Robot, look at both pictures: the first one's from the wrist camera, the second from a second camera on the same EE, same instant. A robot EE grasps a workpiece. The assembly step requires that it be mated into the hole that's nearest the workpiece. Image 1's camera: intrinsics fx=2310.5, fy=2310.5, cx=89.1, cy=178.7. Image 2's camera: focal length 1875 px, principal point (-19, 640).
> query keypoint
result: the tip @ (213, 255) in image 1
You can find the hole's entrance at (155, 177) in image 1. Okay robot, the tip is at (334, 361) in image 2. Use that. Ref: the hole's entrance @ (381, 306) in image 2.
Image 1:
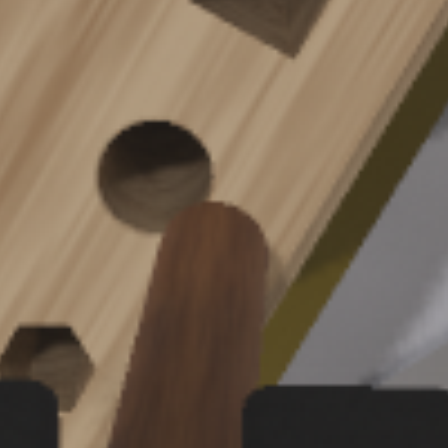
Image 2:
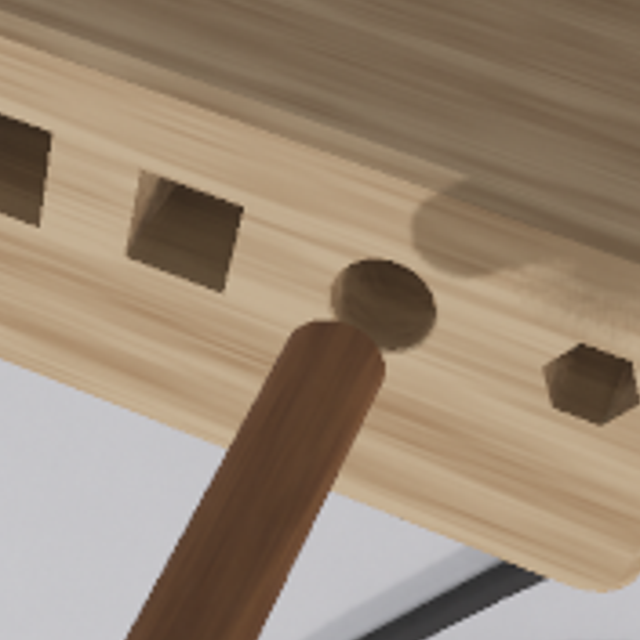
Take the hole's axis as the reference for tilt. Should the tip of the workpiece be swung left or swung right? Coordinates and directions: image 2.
It should be swung right.

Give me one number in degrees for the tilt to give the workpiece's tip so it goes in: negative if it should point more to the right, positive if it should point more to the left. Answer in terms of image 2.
-1.7°

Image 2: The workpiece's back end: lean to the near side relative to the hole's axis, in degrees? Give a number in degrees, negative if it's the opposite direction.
-1.9

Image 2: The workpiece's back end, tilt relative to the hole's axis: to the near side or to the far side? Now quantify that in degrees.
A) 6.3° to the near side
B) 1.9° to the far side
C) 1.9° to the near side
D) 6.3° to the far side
B

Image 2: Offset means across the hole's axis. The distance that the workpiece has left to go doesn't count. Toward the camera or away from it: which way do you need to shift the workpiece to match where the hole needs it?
Away
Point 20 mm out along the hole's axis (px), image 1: (148, 249)
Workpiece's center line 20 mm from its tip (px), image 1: (198, 345)
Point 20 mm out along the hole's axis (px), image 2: (294, 461)
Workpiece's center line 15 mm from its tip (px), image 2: (265, 497)
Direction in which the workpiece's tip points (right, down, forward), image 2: [0.42, -0.70, 0.57]
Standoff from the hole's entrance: 14 mm
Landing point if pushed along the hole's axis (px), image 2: (393, 258)
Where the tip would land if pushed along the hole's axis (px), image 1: (213, 205)

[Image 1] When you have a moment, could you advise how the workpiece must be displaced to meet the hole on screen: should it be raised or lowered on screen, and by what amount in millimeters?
Raised, 2 mm
